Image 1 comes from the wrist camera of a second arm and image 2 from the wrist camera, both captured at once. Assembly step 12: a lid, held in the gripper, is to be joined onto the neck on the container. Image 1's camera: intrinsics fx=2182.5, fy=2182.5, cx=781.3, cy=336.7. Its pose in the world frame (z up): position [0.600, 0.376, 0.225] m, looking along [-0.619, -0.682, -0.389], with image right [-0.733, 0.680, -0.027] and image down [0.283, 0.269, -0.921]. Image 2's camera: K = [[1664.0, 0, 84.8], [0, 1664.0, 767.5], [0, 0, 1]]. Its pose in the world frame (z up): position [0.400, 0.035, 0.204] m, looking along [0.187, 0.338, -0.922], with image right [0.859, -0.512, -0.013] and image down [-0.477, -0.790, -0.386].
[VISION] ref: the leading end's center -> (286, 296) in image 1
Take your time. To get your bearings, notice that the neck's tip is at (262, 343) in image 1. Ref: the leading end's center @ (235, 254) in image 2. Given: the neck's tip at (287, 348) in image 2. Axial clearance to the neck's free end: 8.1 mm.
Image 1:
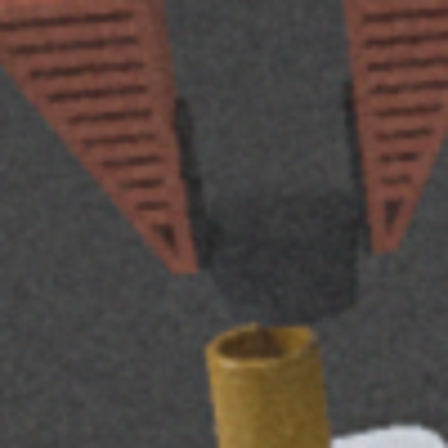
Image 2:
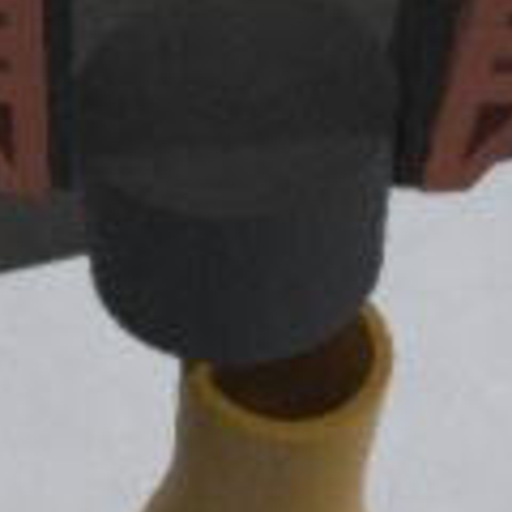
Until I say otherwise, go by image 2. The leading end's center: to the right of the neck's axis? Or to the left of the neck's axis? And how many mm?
4.8 mm left
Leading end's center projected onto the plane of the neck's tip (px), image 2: (228, 324)
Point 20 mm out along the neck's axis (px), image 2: (316, 162)

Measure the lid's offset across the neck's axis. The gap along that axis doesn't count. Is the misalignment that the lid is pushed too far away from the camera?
Yes

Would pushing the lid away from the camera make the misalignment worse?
Yes
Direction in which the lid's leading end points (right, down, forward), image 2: [0.09, 0.46, 0.88]
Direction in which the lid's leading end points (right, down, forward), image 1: [-0.06, 0.89, 0.45]

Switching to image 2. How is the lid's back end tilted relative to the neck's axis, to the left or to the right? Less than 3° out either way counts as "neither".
Left

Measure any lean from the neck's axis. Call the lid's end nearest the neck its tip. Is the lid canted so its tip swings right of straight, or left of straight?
Right

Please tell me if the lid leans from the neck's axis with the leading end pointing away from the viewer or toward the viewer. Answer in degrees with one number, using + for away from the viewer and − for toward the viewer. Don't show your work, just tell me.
-4

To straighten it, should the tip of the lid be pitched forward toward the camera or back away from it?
The tip should be pitched back away from the camera.
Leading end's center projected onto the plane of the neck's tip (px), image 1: (293, 346)
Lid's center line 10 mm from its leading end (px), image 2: (233, 148)
